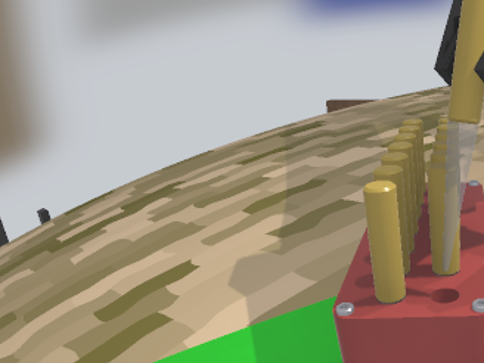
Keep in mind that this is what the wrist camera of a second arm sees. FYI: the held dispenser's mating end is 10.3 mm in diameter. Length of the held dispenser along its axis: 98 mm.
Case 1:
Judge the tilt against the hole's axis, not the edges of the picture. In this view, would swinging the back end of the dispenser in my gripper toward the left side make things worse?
No
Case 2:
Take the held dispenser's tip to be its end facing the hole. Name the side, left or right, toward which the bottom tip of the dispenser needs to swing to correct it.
right
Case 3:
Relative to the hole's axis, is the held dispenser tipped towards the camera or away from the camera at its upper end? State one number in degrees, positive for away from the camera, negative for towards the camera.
10
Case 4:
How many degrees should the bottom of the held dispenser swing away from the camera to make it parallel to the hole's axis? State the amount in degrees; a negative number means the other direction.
10
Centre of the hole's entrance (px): [444, 295]
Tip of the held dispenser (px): [445, 270]
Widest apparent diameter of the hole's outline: 30 px
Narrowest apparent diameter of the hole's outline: 15 px
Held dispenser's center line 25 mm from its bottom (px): [453, 203]
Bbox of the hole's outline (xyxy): [429, 288, 459, 303]
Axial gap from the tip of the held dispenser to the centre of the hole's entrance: 10.4 mm
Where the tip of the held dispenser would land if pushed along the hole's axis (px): [446, 294]
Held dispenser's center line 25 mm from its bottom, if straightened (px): [442, 205]
